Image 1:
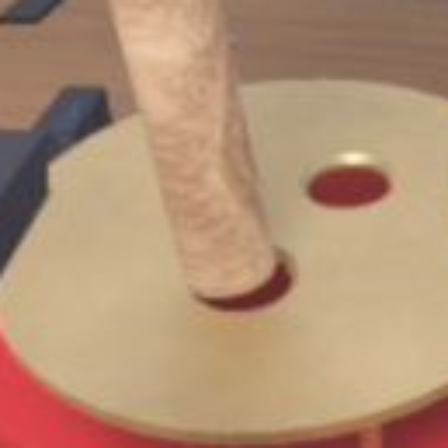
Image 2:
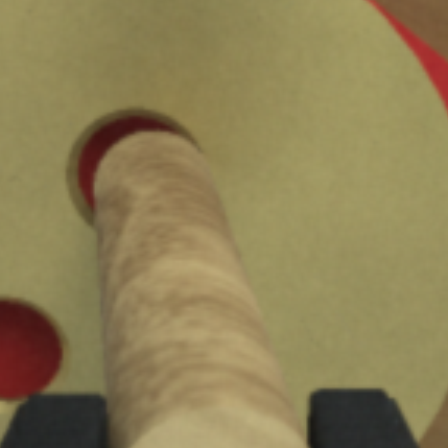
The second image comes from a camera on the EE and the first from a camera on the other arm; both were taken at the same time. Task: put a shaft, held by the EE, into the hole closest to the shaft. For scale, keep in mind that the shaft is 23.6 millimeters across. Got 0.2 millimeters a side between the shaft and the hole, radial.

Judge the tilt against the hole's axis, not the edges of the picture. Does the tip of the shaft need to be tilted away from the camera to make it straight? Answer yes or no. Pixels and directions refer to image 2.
yes
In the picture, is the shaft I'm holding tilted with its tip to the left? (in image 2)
Yes
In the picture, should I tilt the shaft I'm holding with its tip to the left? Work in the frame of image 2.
No
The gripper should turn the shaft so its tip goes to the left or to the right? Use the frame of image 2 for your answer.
So the tip goes to the right.
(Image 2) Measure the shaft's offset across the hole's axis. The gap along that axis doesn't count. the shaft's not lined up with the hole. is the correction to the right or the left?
to the left
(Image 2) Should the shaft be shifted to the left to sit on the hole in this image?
Yes
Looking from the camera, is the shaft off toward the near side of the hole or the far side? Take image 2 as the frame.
Far side
